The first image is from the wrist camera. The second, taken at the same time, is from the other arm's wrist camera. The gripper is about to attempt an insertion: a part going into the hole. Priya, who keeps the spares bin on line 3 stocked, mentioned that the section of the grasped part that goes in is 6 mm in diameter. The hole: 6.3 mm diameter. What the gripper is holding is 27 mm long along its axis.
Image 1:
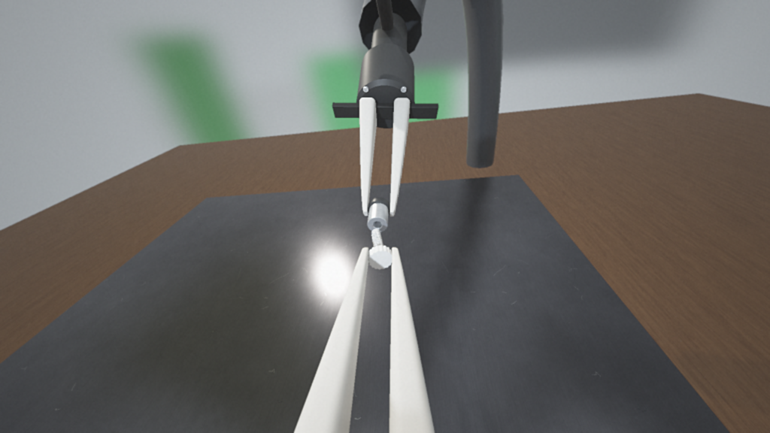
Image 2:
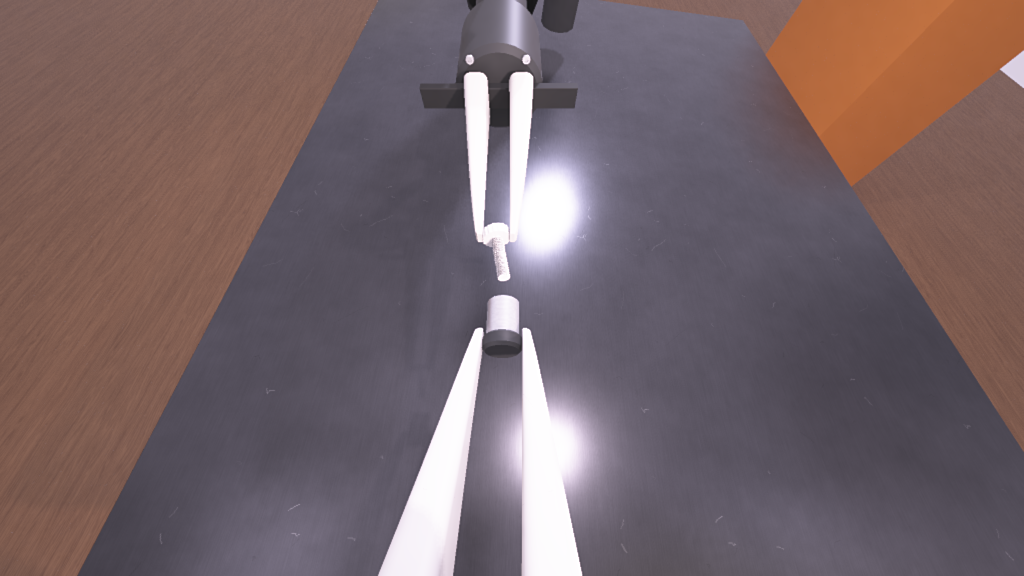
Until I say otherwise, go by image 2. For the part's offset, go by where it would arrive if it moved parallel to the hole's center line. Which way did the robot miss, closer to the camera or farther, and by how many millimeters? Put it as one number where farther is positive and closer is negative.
-3.4 mm

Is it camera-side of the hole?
Yes.

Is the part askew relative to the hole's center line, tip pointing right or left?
Right

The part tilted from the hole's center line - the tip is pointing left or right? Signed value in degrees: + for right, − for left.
10
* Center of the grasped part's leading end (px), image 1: [375, 232]
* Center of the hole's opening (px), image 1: [377, 225]
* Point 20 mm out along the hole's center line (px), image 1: [375, 244]
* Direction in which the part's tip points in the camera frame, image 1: [-0.14, -0.53, 0.84]
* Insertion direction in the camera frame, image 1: [0.03, -0.61, 0.79]
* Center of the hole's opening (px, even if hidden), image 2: [503, 302]
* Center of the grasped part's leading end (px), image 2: [504, 278]
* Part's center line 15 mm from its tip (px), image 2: [499, 251]
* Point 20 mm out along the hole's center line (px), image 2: [504, 267]
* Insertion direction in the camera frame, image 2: [0.00, 0.84, -0.54]
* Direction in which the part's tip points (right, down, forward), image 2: [0.17, 0.87, -0.46]
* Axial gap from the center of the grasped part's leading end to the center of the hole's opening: 11.6 mm
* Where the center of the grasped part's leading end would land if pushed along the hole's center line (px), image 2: [503, 299]
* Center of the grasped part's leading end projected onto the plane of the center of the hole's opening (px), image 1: [377, 221]
